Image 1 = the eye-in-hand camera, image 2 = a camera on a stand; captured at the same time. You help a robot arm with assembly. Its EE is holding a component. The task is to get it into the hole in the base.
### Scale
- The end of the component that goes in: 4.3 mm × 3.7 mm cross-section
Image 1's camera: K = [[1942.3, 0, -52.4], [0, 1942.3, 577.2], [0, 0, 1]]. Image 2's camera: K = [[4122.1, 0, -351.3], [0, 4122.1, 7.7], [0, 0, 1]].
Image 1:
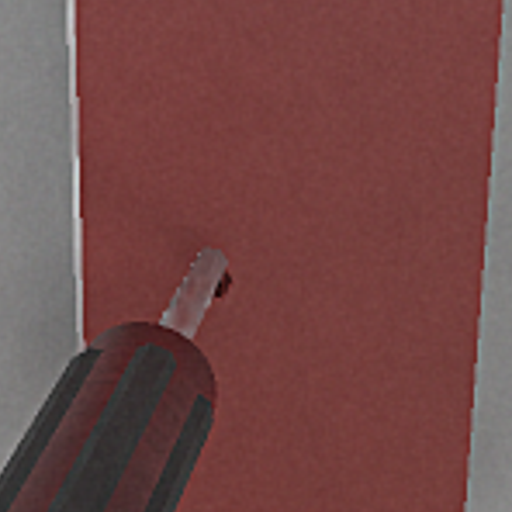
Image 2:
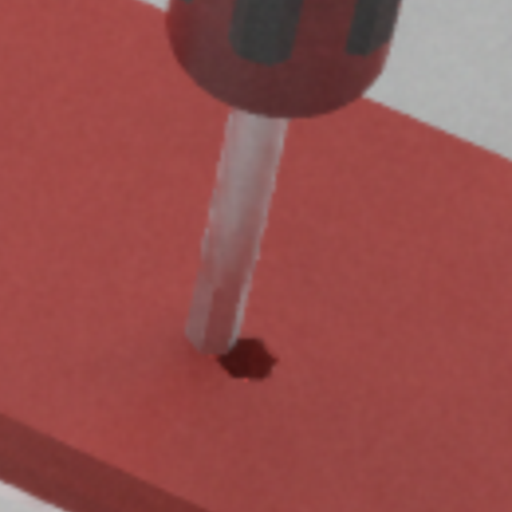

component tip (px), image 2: [211, 335]
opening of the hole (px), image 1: [211, 282]
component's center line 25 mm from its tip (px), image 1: [172, 336]
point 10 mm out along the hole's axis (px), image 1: [213, 310]
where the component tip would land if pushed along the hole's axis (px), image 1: [211, 260]

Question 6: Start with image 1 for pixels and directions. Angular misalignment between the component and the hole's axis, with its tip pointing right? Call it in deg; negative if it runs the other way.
12

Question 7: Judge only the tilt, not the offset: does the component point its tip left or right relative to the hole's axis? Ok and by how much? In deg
12 degrees right
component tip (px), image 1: [211, 261]
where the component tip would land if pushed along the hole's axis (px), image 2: [210, 340]

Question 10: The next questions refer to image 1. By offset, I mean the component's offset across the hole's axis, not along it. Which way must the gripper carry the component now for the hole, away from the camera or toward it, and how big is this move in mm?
Away from the camera, 3.0 mm.

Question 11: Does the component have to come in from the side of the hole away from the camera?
No
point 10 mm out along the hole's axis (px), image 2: [270, 268]
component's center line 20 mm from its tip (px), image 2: [242, 192]
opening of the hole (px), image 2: [245, 356]

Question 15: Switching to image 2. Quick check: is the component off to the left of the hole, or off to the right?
It's off to the left.

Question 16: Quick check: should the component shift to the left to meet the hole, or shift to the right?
It should shift to the right.
